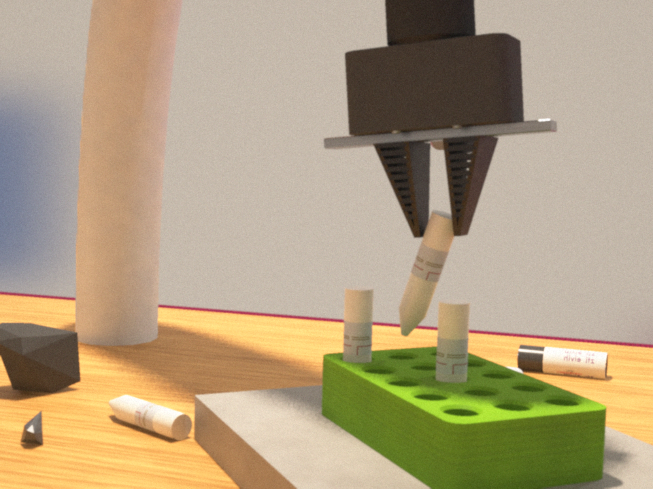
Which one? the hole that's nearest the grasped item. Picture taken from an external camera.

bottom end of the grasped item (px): (404, 334)
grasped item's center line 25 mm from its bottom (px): (418, 295)
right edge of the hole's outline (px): (415, 356)
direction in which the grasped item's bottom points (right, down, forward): [-0.29, 0.92, 0.25]
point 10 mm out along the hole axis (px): (401, 338)
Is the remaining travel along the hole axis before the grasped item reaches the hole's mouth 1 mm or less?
no
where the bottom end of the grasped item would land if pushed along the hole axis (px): (403, 358)
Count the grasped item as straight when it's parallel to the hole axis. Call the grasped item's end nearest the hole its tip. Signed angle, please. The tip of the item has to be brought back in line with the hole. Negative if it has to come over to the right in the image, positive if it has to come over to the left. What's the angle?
-16°
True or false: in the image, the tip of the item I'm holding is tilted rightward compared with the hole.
False
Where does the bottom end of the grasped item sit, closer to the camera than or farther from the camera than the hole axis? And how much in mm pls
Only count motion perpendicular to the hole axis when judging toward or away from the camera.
Unclear from this view: somewhere between 8.0 mm closer and 4.0 mm farther. A closer look or another angle would help.
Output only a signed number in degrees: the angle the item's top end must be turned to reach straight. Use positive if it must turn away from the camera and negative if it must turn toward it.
8
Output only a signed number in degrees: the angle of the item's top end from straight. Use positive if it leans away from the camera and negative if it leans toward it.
-8
